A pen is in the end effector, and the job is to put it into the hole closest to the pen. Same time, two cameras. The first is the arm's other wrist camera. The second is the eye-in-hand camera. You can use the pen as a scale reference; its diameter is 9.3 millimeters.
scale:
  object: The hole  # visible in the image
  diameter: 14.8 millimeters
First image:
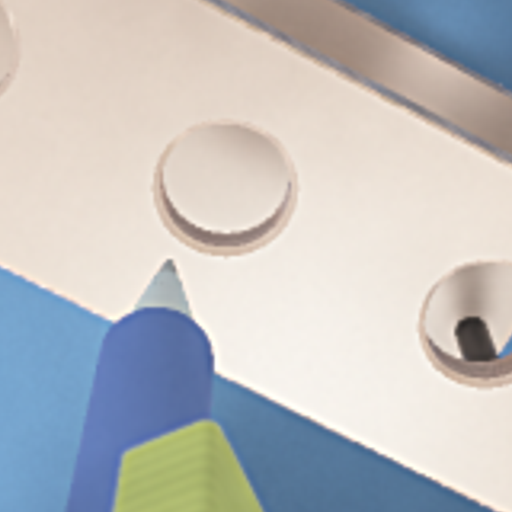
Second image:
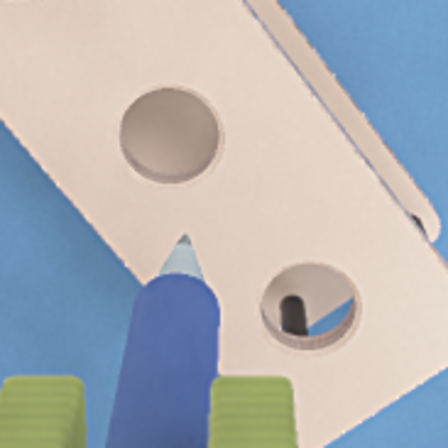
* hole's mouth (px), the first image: (225, 188)
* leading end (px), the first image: (169, 263)
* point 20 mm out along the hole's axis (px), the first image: (223, 254)
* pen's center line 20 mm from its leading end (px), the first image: (157, 354)
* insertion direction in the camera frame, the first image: [0.00, -0.31, 0.95]
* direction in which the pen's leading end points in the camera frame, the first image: [0.00, -0.31, 0.95]
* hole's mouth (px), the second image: (168, 138)
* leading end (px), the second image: (185, 237)
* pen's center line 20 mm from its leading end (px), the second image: (176, 309)
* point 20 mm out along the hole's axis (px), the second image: (159, 185)
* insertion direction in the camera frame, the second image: [0.00, -0.31, 0.95]
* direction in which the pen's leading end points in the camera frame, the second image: [0.00, -0.31, 0.95]
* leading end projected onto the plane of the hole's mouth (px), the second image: (194, 164)
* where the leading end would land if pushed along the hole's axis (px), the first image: (181, 170)

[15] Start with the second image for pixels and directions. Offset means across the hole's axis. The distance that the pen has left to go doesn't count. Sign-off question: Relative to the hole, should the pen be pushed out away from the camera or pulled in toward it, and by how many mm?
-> In toward the camera, 3.4 mm

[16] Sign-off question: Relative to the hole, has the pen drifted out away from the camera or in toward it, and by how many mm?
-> Out away from the camera, 3.4 mm

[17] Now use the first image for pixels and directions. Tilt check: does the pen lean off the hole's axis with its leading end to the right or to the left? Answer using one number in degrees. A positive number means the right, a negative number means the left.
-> 0
